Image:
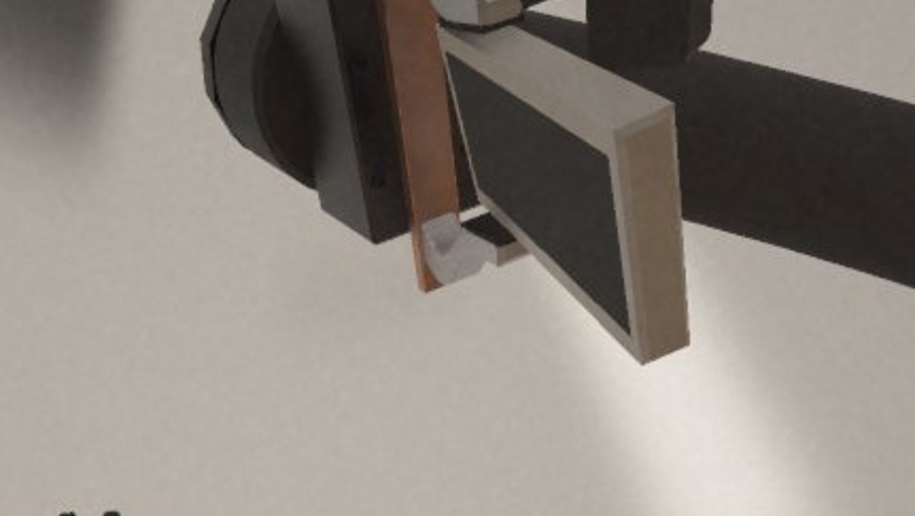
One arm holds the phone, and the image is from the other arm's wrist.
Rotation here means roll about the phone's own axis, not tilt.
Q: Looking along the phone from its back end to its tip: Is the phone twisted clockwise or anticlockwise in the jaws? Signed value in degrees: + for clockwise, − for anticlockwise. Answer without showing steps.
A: 9
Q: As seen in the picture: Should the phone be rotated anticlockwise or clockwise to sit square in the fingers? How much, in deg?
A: clockwise, 9 degrees
